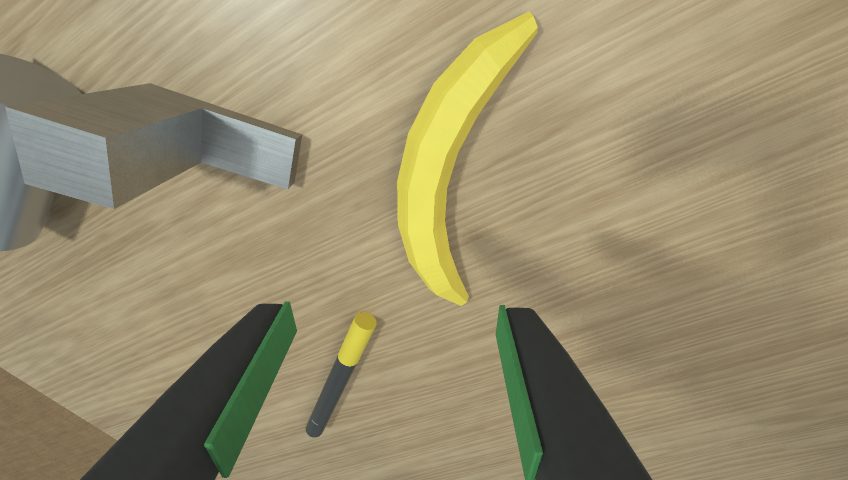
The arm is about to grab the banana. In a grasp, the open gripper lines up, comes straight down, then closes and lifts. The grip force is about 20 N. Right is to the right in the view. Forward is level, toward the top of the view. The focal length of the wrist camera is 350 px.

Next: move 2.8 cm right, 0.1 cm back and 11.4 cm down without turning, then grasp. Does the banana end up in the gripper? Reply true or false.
false
